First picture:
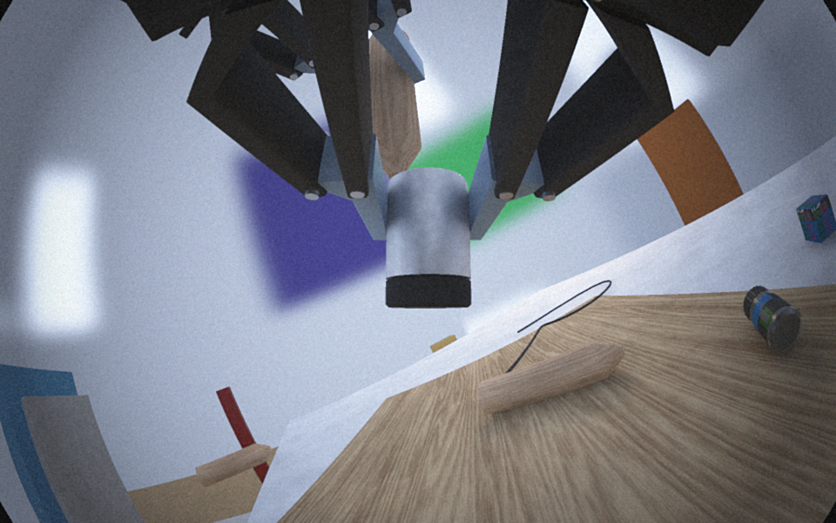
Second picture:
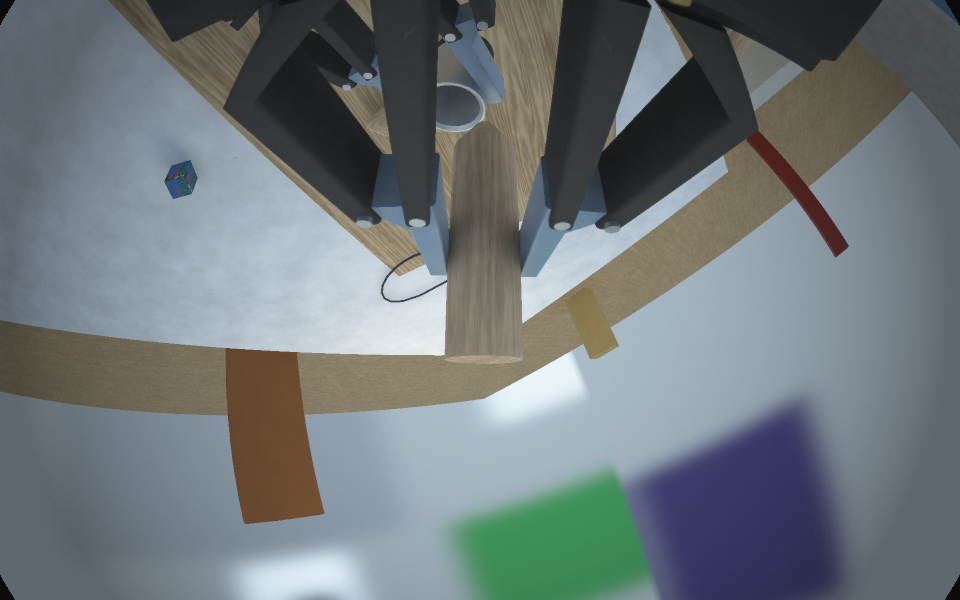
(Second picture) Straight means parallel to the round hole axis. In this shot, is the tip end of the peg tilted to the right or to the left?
It's tilted to the left.
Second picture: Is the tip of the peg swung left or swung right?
It's swung left.
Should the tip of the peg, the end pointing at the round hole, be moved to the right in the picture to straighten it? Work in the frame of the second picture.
Yes
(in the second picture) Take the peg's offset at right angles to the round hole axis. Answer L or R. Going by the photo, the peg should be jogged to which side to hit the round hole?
L
